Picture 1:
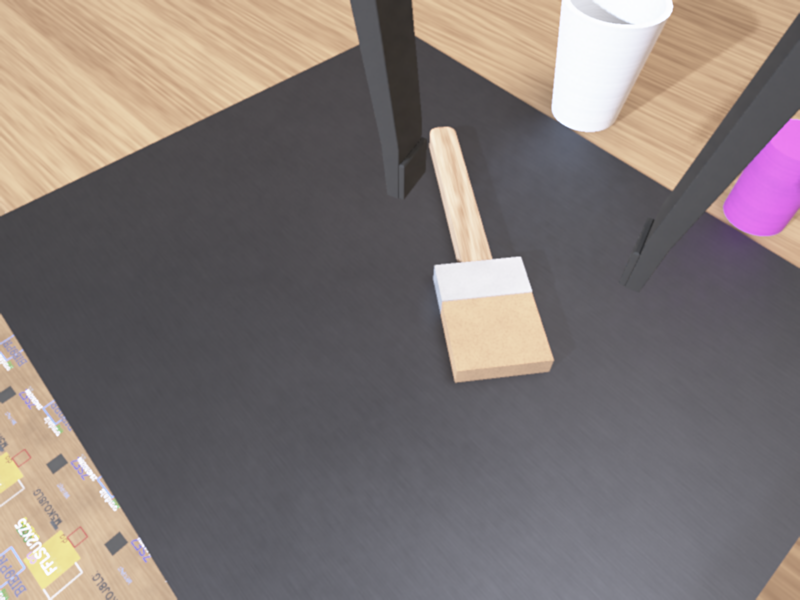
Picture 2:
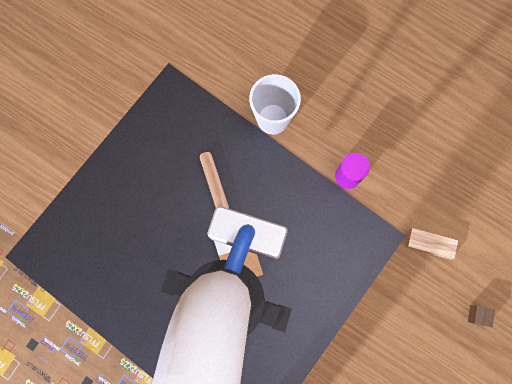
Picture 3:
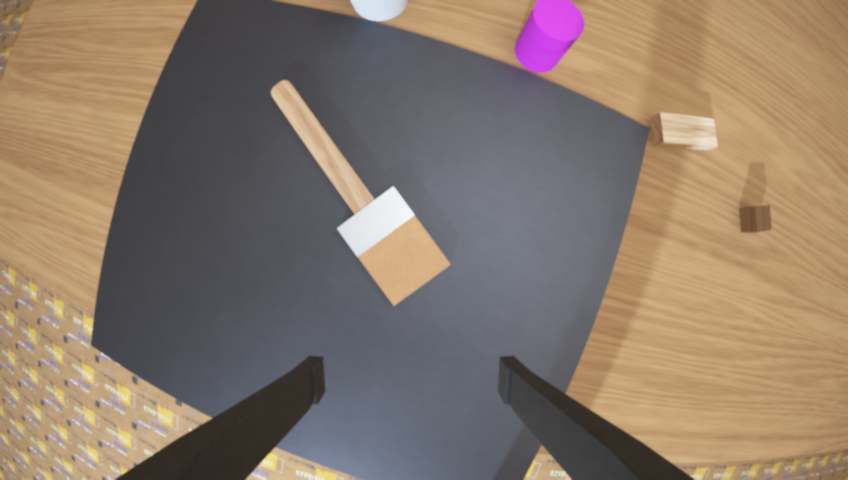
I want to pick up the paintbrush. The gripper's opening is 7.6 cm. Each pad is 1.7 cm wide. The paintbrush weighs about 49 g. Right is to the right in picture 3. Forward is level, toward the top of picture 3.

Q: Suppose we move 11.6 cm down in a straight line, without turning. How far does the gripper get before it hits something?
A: All the way
